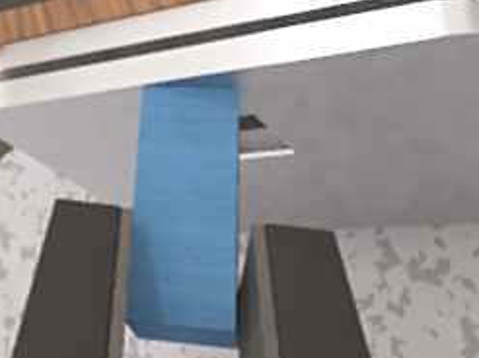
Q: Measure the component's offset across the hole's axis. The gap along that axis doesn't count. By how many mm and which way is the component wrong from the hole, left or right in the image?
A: 6 mm left

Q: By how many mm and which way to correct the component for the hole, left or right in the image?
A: 6 mm right

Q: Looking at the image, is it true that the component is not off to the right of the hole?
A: Yes

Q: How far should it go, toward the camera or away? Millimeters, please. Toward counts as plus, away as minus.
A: -13 mm

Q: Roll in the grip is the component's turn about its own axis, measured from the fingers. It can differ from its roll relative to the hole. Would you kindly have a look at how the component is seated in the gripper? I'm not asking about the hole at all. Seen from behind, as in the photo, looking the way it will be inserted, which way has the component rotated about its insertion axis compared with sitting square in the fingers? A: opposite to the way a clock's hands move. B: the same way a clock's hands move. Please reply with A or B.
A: A

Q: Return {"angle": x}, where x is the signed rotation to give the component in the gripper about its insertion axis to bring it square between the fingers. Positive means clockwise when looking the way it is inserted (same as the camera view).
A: {"angle": 9}

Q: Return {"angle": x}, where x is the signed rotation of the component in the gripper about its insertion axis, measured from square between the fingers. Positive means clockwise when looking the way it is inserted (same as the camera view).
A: {"angle": -9}

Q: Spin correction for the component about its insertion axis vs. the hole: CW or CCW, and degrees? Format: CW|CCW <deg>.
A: CCW 23

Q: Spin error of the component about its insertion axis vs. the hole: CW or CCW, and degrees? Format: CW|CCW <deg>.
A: CW 23
